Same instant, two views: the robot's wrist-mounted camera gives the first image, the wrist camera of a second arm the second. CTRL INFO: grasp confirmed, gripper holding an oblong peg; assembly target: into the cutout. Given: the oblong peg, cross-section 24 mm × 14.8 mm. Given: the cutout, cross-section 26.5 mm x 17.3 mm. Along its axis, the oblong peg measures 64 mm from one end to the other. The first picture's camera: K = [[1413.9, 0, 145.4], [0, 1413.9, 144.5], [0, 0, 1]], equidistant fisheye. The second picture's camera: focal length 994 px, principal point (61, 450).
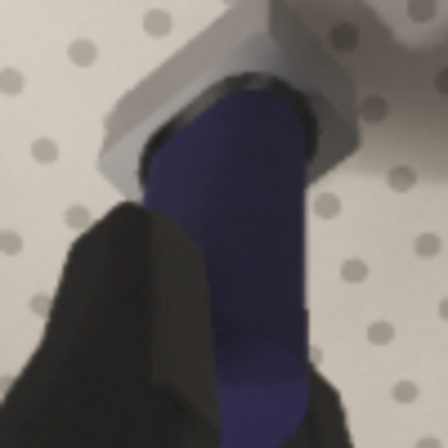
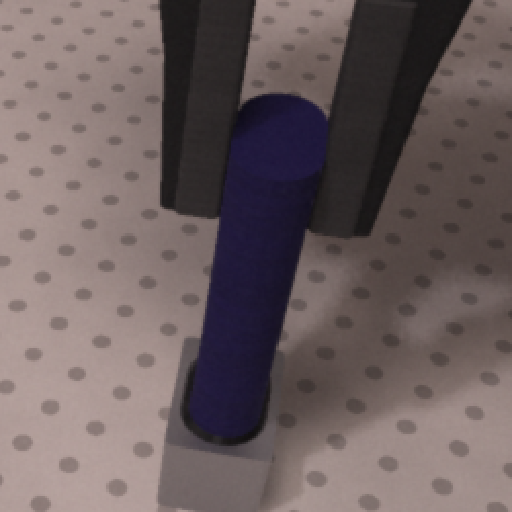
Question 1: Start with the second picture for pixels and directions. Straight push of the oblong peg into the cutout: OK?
Yes. It's lined up and straight, so slide it straight in.
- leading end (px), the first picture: (226, 158)
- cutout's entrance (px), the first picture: (227, 153)
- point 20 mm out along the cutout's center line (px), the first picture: (220, 217)
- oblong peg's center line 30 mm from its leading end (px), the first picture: (215, 260)
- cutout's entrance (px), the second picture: (226, 396)
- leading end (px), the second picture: (227, 393)
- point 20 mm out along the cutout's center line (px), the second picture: (239, 330)
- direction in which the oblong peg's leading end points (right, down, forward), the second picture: [0.00, 0.61, 0.79]
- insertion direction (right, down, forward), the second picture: [0.00, 0.61, 0.79]
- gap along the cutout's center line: 1.1 mm
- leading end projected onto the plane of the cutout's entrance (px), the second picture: (226, 397)
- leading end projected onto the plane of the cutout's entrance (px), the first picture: (226, 155)
